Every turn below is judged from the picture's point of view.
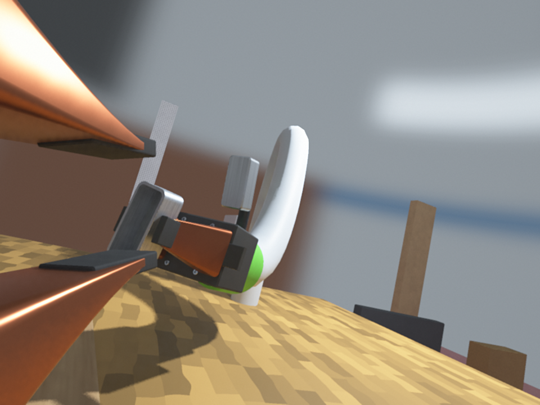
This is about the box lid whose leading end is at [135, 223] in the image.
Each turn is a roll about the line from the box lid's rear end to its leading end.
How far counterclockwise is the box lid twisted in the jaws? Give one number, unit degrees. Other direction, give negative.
-10

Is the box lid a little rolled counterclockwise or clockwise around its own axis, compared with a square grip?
clockwise

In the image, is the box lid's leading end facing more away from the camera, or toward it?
toward
